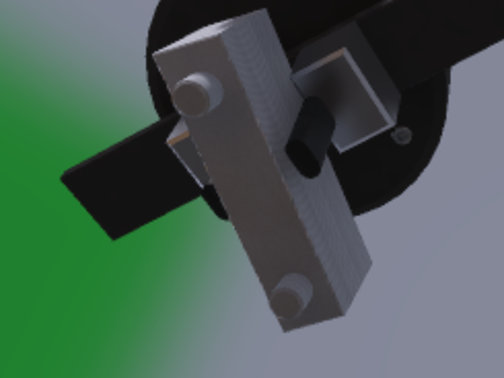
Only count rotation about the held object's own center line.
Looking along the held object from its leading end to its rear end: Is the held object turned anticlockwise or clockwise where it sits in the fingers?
Clockwise
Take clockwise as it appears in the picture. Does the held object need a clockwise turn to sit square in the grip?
No
